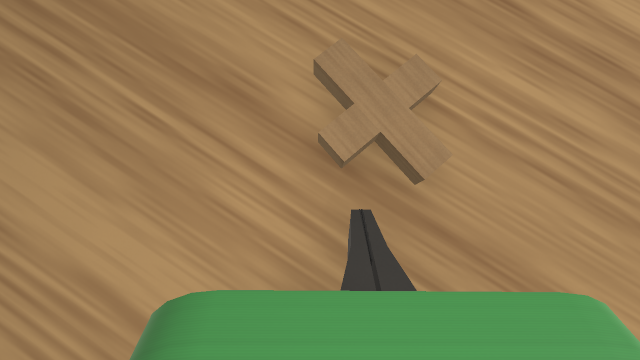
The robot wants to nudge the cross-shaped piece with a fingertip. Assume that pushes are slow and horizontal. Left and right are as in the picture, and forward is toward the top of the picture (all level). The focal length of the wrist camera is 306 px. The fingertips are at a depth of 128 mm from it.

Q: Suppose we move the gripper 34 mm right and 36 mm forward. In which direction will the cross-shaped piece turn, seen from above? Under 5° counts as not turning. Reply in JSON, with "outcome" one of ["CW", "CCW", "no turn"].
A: {"outcome": "CCW"}

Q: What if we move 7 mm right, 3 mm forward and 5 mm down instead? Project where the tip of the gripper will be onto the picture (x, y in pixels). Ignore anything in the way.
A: (373, 218)
